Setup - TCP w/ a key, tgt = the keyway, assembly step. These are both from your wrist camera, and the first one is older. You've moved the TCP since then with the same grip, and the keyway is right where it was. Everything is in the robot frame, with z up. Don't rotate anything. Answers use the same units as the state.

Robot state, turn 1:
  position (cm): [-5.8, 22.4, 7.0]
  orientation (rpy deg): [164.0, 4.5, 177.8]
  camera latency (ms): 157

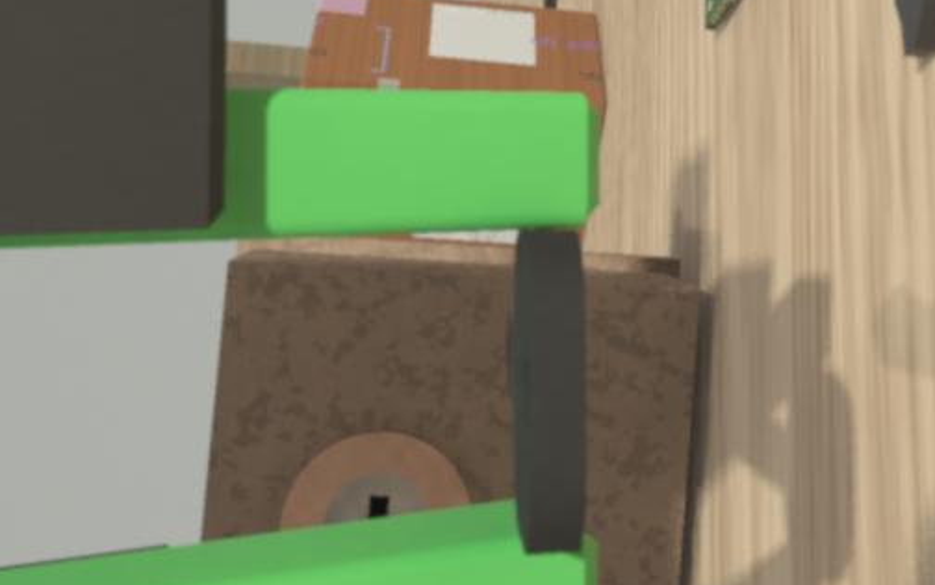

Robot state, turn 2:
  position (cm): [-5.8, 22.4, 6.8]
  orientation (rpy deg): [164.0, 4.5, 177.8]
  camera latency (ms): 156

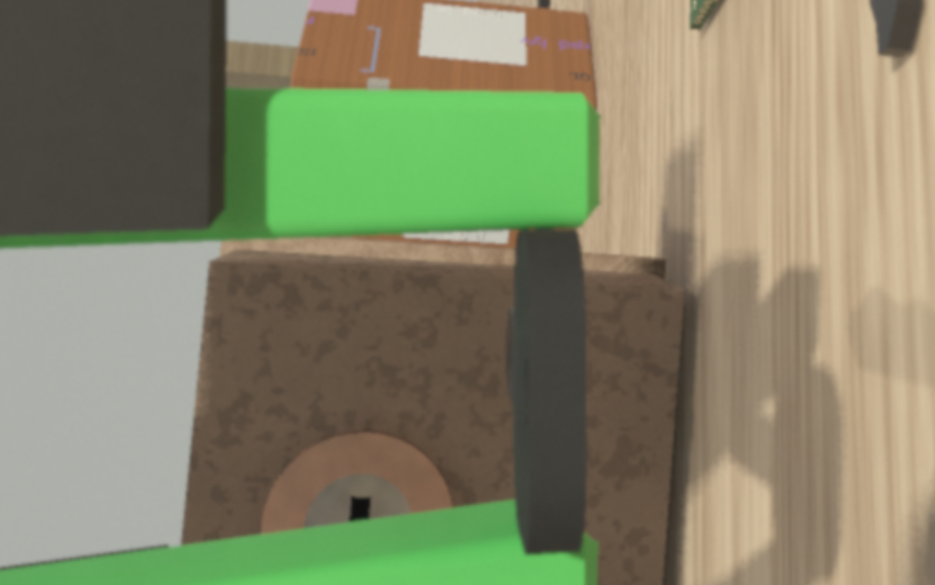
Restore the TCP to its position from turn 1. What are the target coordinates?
[-5.8, 22.4, 7.0]

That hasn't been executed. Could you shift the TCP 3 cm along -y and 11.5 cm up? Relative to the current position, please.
[0.0, -3.0, 11.5]
